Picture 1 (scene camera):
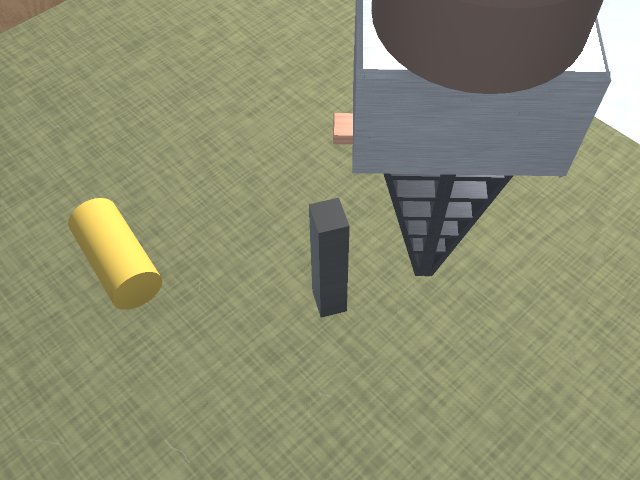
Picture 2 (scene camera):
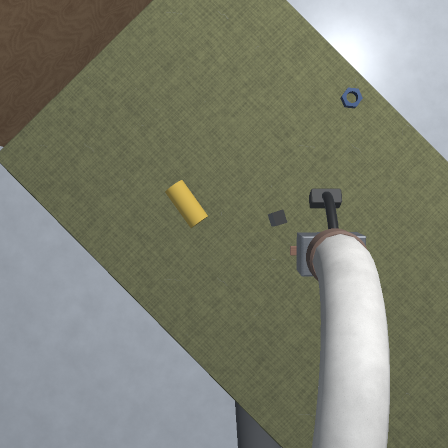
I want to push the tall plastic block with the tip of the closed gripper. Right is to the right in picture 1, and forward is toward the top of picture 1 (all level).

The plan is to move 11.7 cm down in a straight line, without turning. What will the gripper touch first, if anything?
The table
